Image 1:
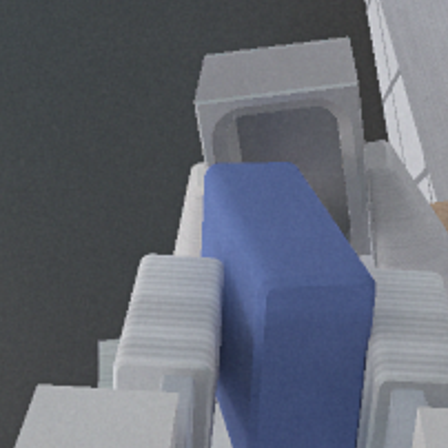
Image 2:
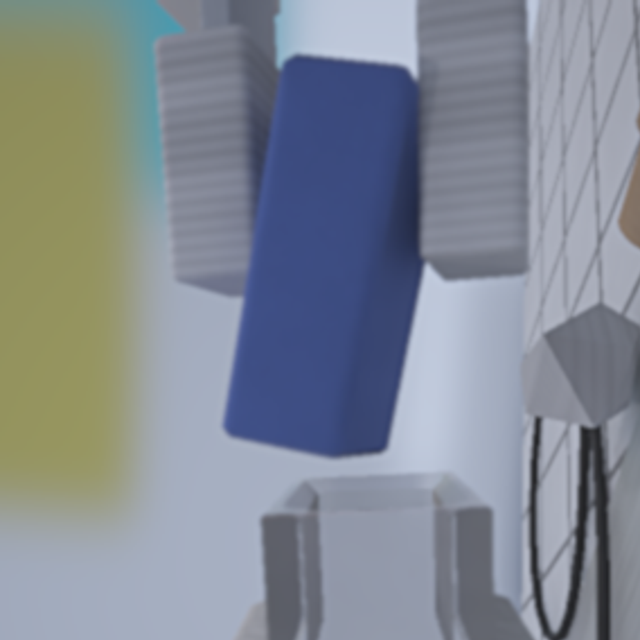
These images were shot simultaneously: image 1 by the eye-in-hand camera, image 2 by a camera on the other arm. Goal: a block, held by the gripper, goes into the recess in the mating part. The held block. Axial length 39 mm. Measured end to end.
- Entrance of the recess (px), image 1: (293, 215)
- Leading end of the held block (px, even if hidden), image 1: (246, 254)
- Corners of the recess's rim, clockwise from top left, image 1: (221, 122), (336, 108), (359, 300), (253, 312)
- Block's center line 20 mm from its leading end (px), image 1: (275, 316)
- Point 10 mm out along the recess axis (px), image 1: (293, 244)
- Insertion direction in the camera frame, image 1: [-0.01, -0.42, 0.91]
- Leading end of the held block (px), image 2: (313, 446)
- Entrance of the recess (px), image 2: (375, 489)
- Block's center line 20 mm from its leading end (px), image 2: (344, 281)
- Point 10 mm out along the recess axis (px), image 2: (372, 410)
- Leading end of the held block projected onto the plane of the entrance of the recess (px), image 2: (315, 493)
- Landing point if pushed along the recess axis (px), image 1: (247, 236)
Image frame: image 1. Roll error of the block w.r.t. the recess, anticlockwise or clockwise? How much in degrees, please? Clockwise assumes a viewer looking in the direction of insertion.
11.7° clockwise
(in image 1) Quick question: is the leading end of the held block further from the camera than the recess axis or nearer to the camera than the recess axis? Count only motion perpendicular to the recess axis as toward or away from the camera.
Further
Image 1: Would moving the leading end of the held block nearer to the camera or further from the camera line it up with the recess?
Nearer
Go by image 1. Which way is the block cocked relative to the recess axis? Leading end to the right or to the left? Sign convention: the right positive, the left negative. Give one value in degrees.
-13.1
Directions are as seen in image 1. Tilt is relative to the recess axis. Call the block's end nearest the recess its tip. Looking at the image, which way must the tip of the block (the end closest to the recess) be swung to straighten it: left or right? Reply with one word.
right
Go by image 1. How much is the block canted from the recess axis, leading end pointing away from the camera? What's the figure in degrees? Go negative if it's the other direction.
2.7
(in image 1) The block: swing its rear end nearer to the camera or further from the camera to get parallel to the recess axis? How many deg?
2.7° further
